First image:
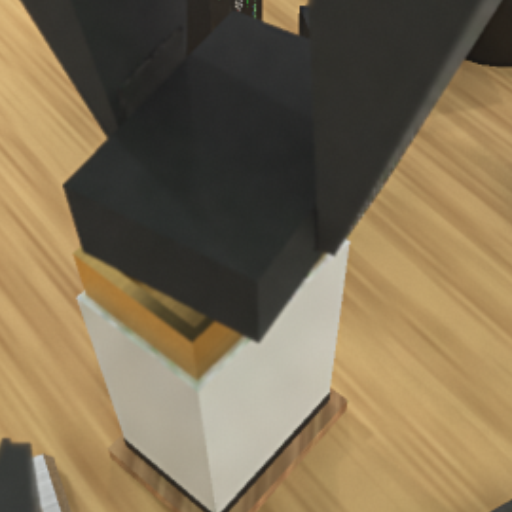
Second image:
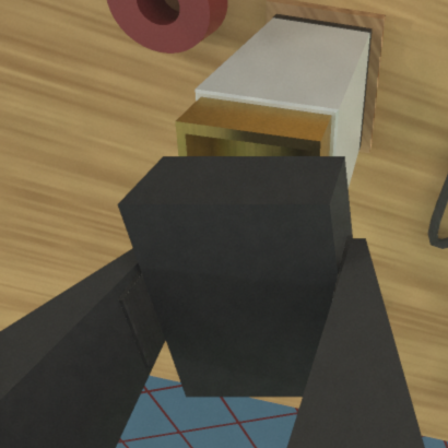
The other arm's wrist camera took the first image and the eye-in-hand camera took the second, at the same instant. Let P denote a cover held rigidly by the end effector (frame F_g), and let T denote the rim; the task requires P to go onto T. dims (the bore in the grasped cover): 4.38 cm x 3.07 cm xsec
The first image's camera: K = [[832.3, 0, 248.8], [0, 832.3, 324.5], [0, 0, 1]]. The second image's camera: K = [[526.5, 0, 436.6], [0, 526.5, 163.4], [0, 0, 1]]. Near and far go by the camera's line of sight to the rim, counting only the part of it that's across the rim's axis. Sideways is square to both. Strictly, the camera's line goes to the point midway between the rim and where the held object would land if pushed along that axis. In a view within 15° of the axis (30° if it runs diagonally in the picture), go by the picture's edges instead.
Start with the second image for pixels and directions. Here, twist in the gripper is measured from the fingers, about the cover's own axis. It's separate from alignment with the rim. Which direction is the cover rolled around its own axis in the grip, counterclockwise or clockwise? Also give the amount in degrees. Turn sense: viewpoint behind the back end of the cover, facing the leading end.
0 degrees
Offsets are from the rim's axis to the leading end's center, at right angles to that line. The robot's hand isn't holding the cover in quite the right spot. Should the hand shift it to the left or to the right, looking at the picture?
It should shift it to the left.
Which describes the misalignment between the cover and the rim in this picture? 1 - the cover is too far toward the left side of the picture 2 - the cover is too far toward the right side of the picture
2
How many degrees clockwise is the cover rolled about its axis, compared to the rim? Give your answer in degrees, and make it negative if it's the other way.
-9
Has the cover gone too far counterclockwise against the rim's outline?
Yes
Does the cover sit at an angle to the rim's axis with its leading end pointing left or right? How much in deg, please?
0 degrees
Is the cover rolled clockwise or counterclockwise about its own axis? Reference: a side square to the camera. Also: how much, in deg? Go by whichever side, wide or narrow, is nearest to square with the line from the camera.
counterclockwise, 26 degrees
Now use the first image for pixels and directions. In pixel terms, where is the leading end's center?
(246, 200)
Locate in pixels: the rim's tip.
(211, 224)
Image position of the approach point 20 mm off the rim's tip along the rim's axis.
(205, 147)
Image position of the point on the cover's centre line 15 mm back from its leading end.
(244, 136)
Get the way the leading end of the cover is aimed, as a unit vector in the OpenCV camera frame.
[0.02, 0.54, 0.84]
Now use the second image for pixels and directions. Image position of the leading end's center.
(273, 254)
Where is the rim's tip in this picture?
(250, 215)
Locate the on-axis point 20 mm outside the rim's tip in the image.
(219, 273)
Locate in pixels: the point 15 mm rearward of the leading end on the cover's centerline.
(251, 306)
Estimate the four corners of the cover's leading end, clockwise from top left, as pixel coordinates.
(163, 155), (345, 155), (362, 334), (215, 334)
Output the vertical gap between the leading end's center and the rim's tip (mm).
12.8 mm
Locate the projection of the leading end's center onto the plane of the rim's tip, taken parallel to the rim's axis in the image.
(288, 218)
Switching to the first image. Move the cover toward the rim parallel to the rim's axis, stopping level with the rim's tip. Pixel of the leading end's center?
(247, 246)
